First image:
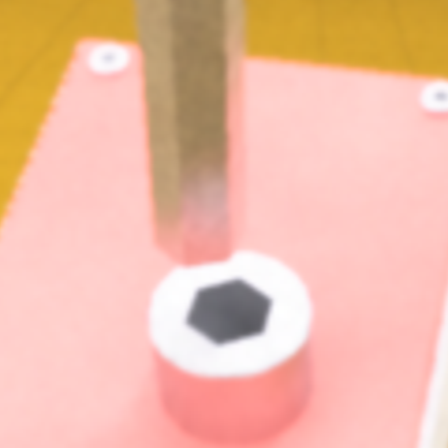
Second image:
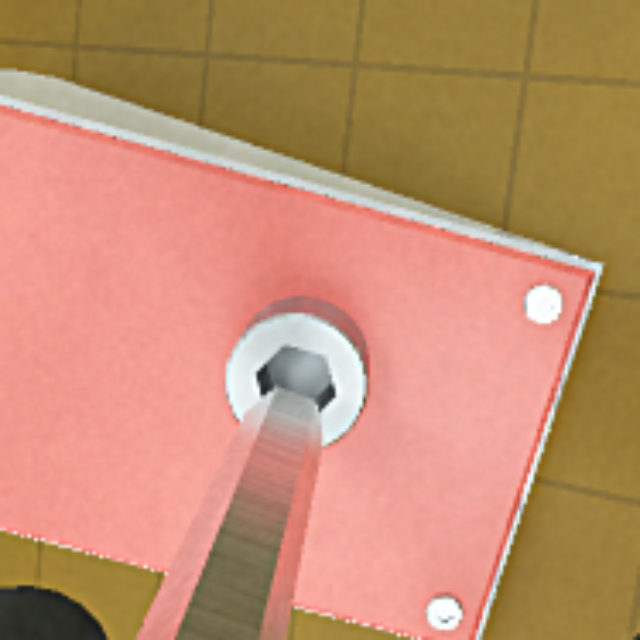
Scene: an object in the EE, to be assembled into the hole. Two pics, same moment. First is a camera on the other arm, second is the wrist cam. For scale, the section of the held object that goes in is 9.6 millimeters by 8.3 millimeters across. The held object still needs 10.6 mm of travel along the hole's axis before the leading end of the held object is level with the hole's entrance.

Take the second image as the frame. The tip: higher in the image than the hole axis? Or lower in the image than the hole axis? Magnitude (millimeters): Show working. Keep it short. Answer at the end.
Tip at (284, 425), hole at (296, 384)
Gap along the axis ≈ 10.6 mm
Pushed straight in, it lands at (291, 403)
Its miss has a component of 18.5 px toward the bottom of the picture
Scale that way ≈ 7.92 px/mm
Offset = 18.5 / 7.92 = 2.3 mm
Answer: lower, 2.3 mm

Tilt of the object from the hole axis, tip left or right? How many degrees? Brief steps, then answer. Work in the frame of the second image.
Tip at (284, 425)
50 mm back along its center line: (239, 562)
If it were straight, that would be at (238, 587)
The difference has a component of 1.6 px right
At about 12.52 px/mm, that's 1.6 / 12.52 = 0.1 mm
Its back end leans asin(0.1 / 50) = 0° that way
Answer: 0°

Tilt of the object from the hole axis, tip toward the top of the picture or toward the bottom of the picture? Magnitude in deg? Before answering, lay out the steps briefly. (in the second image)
Tip at (284, 425)
50 mm back along its center line: (239, 562)
If it were straight, that would be at (238, 587)
The difference has a component of 24.7 px toward the top of the picture
At about 11.66 px/mm, that's 24.7 / 11.66 = 2.1 mm
Its back end leans asin(2.1 / 50) = 2° that way, so its tip points toward the bottom of the picture
Answer: down, 2°

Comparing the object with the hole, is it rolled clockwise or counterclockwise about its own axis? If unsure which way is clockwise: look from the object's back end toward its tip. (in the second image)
clockwise

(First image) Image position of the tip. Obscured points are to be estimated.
(200, 240)

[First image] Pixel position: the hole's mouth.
(229, 311)

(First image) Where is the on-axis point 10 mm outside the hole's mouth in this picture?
(223, 247)

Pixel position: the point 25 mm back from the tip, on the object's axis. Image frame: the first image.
(192, 53)

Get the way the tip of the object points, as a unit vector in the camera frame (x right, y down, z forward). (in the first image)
[-0.01, 0.63, 0.77]

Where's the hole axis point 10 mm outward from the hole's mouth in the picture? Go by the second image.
(290, 404)

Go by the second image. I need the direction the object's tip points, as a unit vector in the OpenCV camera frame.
[0.02, -0.25, 0.97]

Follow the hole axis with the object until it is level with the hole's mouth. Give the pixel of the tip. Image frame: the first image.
(207, 308)
